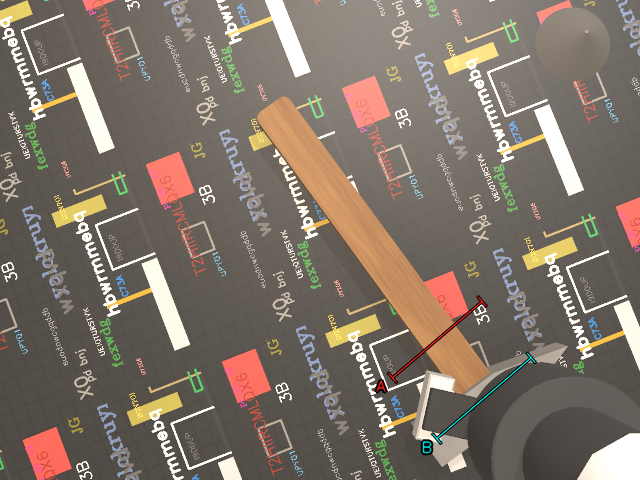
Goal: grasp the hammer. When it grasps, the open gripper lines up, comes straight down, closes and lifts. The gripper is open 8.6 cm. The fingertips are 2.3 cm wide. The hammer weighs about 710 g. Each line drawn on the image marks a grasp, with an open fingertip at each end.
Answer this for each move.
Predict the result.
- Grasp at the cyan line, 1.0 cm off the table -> A finger hits the hammer on the way in.
